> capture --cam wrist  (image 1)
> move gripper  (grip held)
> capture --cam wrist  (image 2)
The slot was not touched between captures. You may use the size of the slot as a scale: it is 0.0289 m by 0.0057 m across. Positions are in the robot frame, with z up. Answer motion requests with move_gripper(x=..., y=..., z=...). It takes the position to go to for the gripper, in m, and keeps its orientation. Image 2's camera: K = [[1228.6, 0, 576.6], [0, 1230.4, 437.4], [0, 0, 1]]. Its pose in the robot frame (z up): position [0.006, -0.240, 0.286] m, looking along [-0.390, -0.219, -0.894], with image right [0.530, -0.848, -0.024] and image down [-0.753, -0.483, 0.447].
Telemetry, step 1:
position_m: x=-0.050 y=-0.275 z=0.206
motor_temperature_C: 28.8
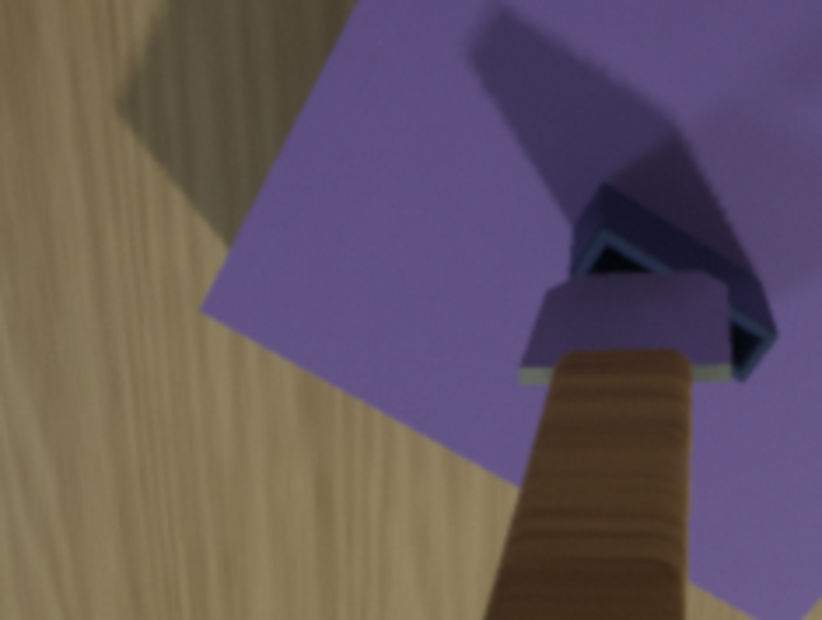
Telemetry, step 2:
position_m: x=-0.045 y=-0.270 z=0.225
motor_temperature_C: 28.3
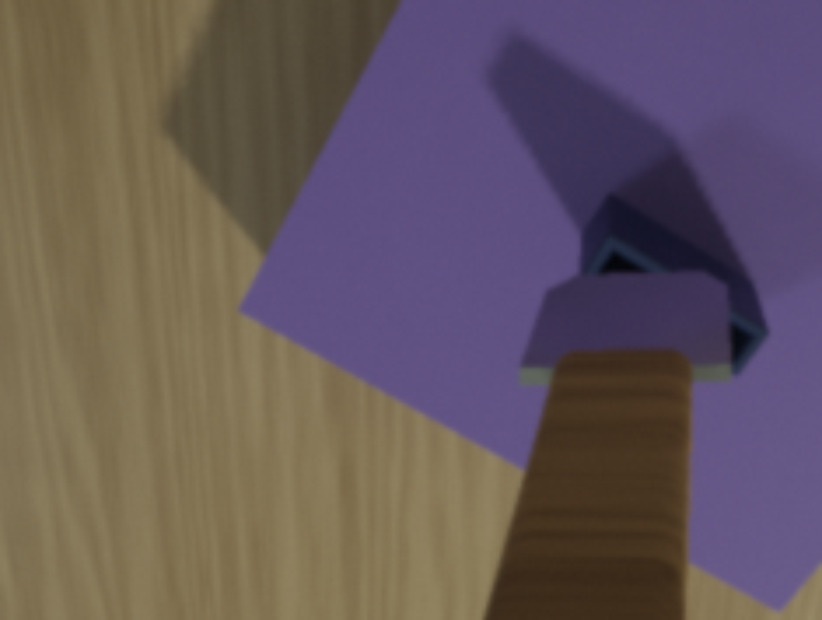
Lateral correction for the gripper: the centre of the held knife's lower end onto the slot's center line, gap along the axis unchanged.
move_gripper(x=-0.054, y=-0.284, z=0.225)

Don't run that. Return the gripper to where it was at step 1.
move_gripper(x=-0.050, y=-0.275, z=0.206)

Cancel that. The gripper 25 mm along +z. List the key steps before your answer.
Now at x=-0.045 y=-0.270 z=0.225
Move by x=0.000 y=0.000 z=0.025
x: -0.045 + 0.000 = -0.045
y: -0.270 + 0.000 = -0.270
z: 0.225 + 0.025 = 0.250
So: move_gripper(x=-0.045, y=-0.270, z=0.250)
